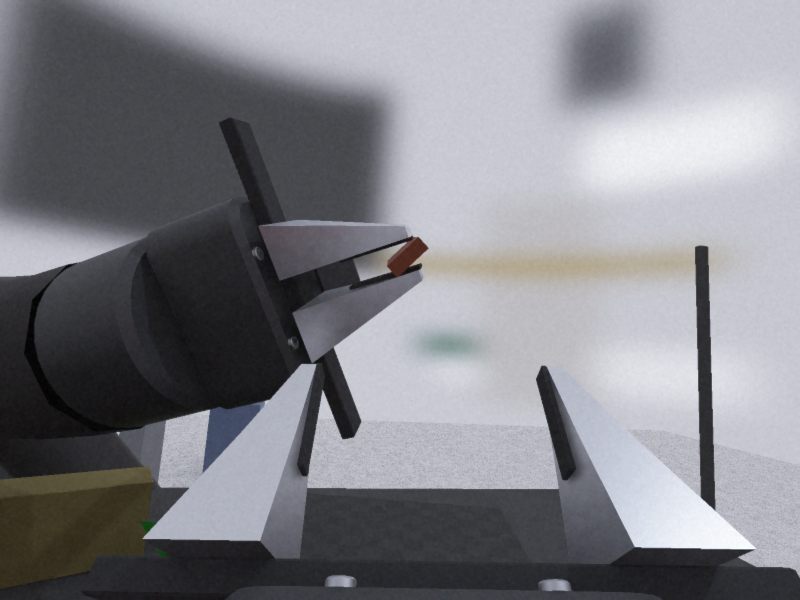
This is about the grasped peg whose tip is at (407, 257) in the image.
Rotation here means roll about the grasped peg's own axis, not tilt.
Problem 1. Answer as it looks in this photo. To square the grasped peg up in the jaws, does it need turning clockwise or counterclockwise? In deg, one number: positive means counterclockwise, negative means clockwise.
-25

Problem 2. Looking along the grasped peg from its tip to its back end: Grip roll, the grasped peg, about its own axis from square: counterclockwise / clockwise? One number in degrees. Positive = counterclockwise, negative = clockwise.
25
